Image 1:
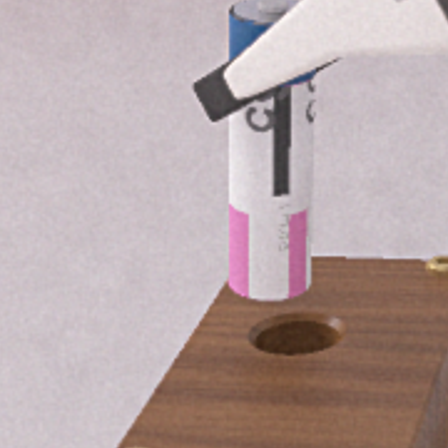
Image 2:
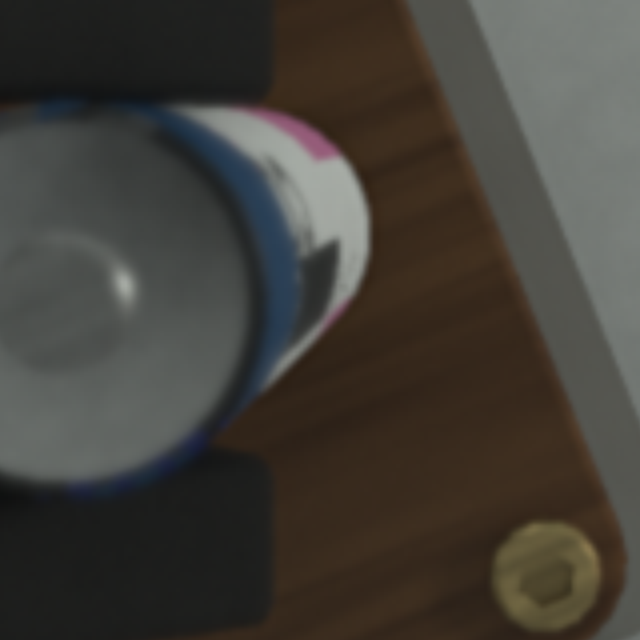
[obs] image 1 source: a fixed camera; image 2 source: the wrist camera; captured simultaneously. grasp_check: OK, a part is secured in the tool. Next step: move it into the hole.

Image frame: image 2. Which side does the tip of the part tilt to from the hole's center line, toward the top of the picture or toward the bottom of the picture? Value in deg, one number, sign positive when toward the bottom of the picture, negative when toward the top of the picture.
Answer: 0
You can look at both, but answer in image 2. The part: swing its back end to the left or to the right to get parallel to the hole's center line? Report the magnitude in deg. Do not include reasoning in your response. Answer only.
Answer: 5° right
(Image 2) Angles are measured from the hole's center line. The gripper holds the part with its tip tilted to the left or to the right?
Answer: The tip is tilted to the right.
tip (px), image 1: [269, 283]
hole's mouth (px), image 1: [297, 333]
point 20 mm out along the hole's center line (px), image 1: [290, 226]
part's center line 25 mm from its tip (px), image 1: [271, 150]
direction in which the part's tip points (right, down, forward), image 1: [-0.04, 0.93, 0.37]
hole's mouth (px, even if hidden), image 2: [159, 227]
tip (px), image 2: [243, 233]
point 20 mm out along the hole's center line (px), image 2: [133, 245]
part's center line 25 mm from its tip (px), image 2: [175, 259]
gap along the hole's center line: 8 mm
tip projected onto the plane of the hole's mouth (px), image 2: [247, 226]
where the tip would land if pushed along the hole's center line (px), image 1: [272, 327]
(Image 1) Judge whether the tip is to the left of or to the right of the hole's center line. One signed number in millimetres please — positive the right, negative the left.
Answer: -4
